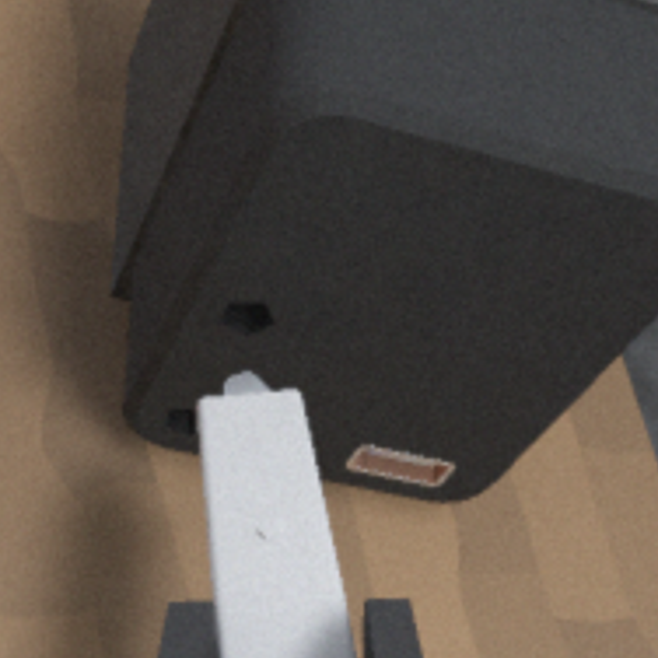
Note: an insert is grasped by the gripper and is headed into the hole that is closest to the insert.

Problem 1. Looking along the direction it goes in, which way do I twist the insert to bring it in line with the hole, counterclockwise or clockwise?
Twist it 19.9° clockwise.
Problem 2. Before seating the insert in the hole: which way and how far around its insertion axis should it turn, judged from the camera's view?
clockwise 19.9°
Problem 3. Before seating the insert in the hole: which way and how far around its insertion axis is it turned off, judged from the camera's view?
counterclockwise 19.9°
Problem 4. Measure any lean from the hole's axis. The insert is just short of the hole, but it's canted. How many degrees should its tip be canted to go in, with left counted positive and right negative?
-7.1°
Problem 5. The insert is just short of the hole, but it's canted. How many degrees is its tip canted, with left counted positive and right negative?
+7.1°
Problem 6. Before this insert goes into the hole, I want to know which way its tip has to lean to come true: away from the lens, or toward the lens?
Toward the lens
